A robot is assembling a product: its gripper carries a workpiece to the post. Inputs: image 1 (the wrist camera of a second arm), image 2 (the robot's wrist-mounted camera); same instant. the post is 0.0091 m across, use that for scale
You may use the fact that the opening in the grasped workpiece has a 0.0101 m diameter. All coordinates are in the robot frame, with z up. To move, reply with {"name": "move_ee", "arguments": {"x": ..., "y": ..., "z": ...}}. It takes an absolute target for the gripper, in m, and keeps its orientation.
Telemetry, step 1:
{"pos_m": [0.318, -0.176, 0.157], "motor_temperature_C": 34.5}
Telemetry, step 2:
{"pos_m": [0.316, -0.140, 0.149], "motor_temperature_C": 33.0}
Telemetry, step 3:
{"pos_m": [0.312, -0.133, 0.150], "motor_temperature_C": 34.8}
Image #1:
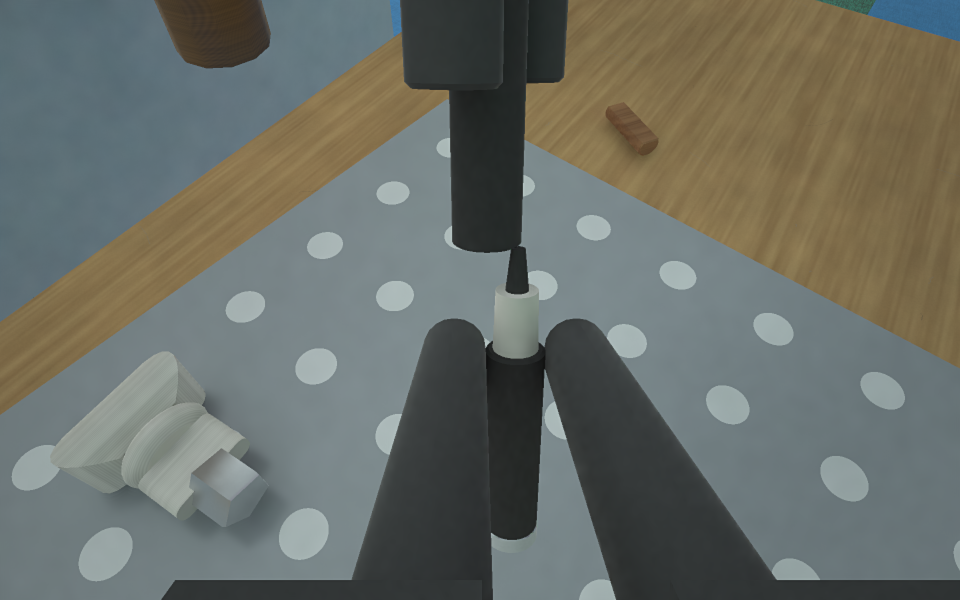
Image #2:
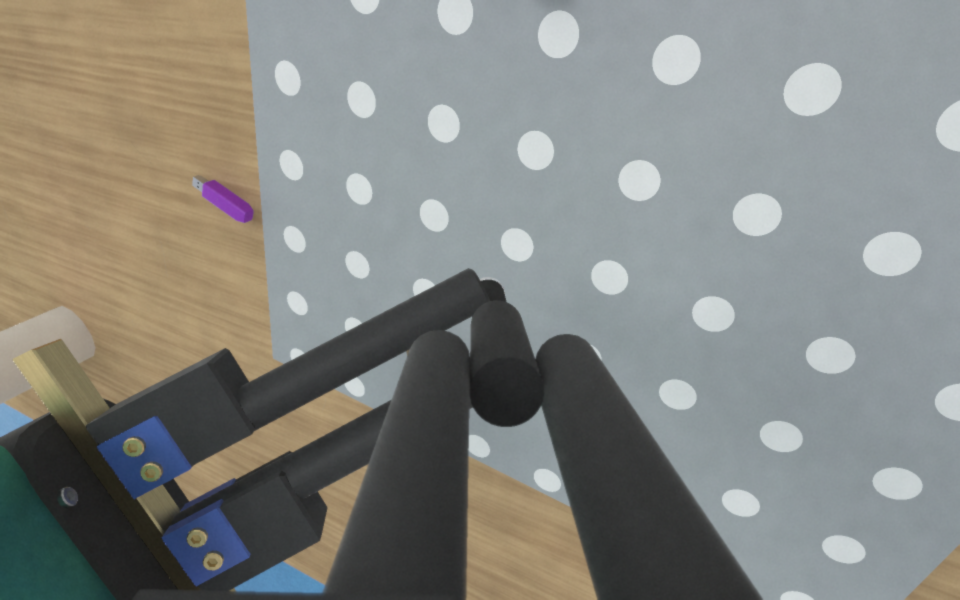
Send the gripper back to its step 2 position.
{"name": "move_ee", "arguments": {"x": 0.316, "y": -0.140, "z": 0.149}}

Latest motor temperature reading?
34.8 C

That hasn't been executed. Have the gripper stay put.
{"name": "move_ee", "arguments": {"x": 0.312, "y": -0.133, "z": 0.150}}
